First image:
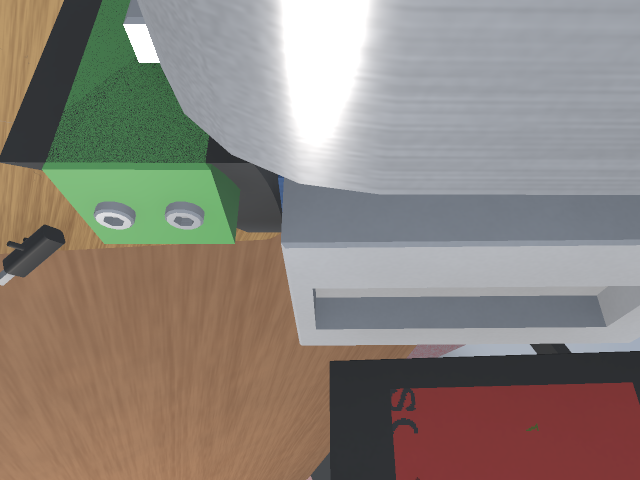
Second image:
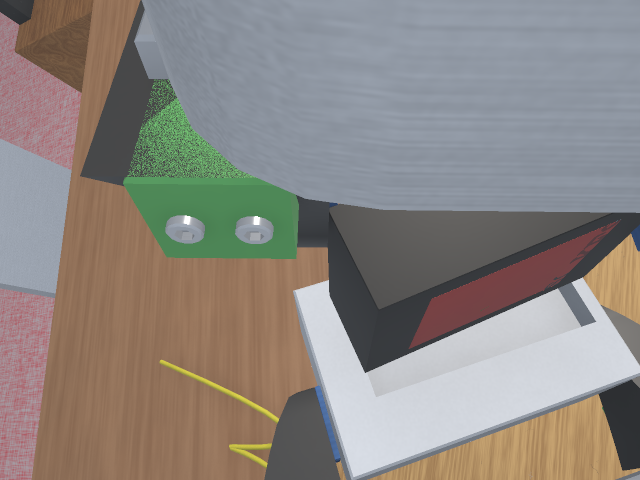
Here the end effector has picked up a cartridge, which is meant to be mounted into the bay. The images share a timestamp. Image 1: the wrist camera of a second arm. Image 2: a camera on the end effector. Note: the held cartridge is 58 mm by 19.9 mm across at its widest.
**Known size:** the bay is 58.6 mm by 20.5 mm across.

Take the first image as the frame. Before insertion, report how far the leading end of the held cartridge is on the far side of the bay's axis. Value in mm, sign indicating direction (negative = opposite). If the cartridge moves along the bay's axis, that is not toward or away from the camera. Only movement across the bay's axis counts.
6.9
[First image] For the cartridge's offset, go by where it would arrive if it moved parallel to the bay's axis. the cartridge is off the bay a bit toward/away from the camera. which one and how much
away, 6.9 mm
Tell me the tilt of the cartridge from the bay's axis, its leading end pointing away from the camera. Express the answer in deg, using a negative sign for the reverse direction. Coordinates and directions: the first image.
0
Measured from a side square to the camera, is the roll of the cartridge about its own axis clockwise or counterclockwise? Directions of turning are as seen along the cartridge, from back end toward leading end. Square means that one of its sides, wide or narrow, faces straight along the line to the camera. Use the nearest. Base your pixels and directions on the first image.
clockwise
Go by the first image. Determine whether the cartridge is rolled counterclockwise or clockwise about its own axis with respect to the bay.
counterclockwise
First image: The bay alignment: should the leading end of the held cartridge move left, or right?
left
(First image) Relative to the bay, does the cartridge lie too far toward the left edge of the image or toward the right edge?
It lies too far toward the right edge.
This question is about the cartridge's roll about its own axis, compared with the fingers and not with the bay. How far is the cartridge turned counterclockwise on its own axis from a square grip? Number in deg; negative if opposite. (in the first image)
23
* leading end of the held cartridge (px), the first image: (490, 370)
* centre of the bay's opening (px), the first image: (474, 309)
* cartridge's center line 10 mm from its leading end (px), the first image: (500, 427)
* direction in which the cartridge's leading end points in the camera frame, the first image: [-0.01, -0.87, 0.50]
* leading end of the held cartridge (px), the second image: (457, 286)
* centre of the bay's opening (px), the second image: (470, 319)
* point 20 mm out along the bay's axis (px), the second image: (493, 287)
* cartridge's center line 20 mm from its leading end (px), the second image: (478, 246)
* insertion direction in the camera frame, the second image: [0.02, 0.49, 0.87]
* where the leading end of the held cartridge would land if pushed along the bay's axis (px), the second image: (449, 301)
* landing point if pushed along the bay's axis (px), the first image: (482, 321)
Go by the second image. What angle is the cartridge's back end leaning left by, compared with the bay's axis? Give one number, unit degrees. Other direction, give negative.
0
